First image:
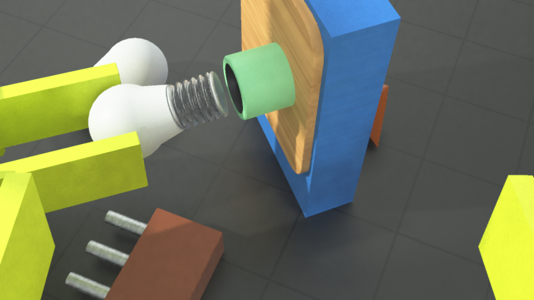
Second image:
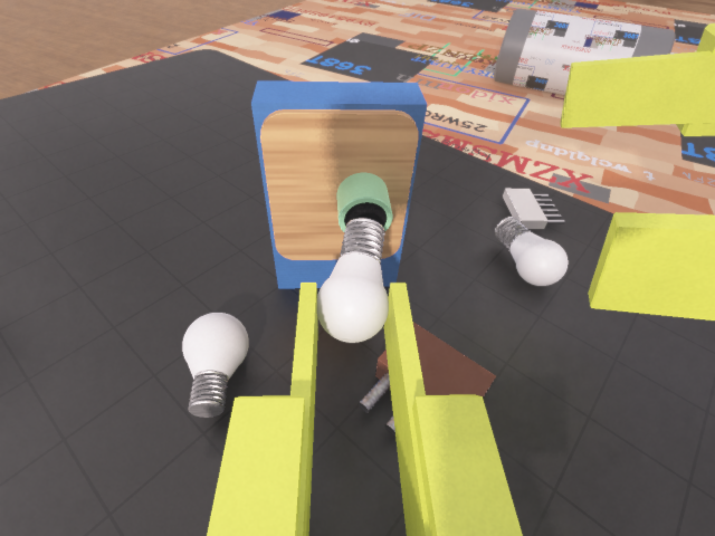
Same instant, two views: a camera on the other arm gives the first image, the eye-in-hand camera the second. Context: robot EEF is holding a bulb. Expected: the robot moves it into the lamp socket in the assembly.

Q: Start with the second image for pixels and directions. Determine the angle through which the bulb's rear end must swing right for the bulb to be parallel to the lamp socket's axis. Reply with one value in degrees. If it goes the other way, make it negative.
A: 14
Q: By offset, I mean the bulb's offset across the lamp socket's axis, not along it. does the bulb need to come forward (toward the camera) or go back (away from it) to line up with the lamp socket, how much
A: forward, 0.8 mm
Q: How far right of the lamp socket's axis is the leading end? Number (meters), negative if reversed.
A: -0.0005
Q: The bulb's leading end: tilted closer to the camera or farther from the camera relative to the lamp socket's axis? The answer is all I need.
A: Closer
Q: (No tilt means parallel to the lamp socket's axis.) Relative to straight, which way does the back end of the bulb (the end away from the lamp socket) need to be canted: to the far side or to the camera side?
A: Camera side
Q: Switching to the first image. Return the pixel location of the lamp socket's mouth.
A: [233, 88]
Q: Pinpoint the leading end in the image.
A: [220, 93]
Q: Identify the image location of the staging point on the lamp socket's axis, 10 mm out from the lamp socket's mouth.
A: [200, 98]
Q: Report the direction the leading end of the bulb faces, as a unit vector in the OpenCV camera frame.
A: [0.95, -0.29, -0.13]
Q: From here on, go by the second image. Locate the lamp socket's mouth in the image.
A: [365, 219]
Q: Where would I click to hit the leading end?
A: [365, 229]
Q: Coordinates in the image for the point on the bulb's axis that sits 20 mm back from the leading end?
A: [356, 280]
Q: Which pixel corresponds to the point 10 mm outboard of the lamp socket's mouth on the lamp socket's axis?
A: [368, 238]
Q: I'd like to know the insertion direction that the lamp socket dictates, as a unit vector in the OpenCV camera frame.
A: [-0.06, -0.72, 0.70]
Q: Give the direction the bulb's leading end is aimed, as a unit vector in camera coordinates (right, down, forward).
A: [0.16, -0.88, 0.46]
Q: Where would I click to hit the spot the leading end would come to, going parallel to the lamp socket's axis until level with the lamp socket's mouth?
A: [364, 221]
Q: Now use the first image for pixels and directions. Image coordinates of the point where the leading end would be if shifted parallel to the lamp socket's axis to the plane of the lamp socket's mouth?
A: [233, 89]
